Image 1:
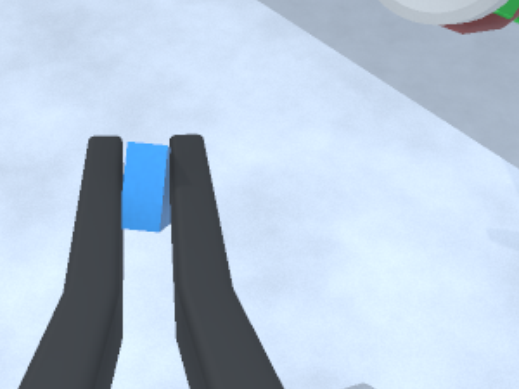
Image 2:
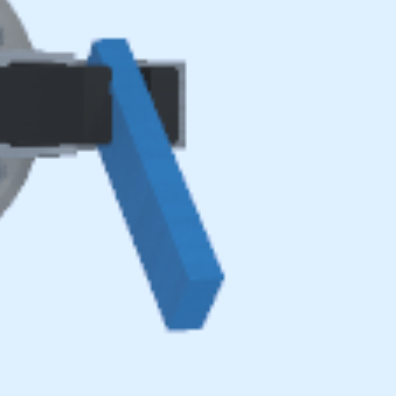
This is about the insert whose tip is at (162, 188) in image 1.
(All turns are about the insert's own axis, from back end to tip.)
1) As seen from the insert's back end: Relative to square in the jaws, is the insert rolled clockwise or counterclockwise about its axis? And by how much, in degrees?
6.5 degrees clockwise
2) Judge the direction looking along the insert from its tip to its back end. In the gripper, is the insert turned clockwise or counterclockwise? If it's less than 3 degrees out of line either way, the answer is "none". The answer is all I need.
counterclockwise
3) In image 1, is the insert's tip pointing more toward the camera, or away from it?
away
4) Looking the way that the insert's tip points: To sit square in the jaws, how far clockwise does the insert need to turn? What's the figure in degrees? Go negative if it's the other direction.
-6.5
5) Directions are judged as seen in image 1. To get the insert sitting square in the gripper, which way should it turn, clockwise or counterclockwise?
counterclockwise
